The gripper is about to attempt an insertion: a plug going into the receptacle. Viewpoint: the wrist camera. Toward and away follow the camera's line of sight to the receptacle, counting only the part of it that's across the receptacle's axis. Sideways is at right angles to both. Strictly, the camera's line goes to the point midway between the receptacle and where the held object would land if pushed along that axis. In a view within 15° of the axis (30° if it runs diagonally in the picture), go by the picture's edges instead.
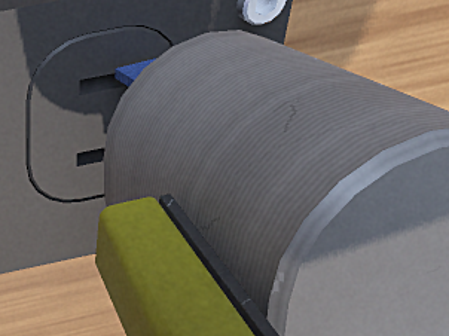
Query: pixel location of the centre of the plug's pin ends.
(134, 107)

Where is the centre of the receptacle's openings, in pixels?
(101, 120)

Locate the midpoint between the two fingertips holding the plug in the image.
(282, 197)

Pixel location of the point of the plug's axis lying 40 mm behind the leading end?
(335, 244)

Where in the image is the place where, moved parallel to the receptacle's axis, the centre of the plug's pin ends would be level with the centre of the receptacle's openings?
(127, 101)

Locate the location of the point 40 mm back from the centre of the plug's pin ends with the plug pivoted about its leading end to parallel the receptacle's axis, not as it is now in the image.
(308, 281)

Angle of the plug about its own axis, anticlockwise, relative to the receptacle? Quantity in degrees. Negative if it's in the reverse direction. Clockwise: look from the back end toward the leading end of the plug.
+1

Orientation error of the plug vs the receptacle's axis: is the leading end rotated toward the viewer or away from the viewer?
Away

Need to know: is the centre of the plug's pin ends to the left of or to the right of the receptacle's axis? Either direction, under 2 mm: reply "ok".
Right

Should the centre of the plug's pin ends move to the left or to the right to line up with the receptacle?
Left
